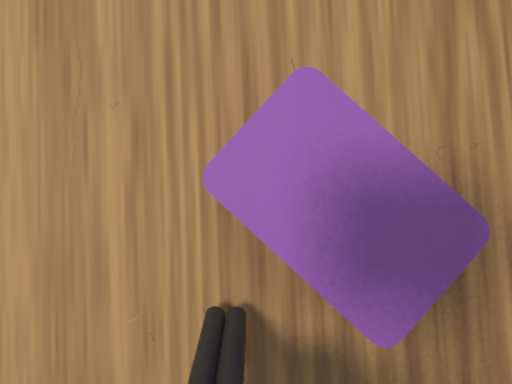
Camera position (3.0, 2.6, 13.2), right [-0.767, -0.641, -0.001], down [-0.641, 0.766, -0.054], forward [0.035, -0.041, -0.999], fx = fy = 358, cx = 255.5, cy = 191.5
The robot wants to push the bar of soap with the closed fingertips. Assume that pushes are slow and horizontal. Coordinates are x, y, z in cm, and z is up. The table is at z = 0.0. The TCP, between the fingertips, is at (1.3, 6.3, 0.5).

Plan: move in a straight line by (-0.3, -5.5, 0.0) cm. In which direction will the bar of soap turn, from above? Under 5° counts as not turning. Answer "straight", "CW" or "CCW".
straight

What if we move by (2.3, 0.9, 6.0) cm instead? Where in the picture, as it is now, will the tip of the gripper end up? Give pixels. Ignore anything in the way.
(70, 381)
